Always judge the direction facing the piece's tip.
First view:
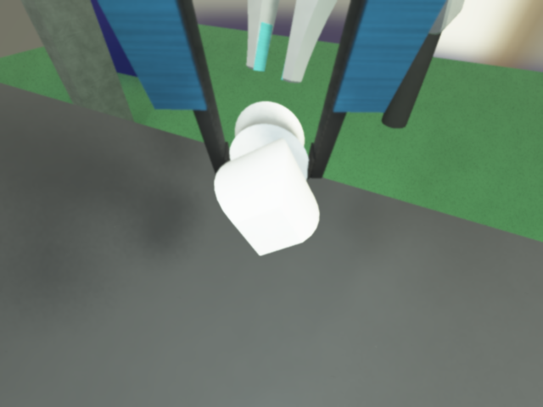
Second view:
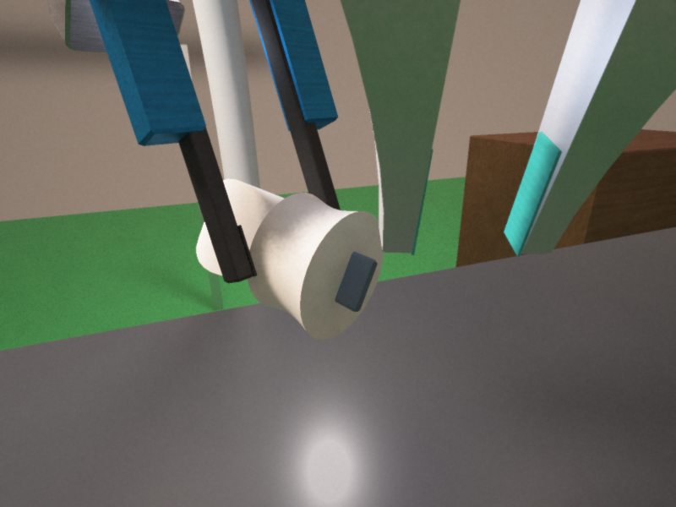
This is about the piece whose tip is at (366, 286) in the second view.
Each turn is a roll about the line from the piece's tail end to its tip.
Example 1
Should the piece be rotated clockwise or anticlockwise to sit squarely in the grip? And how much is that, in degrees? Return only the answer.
anticlockwise, 27 degrees
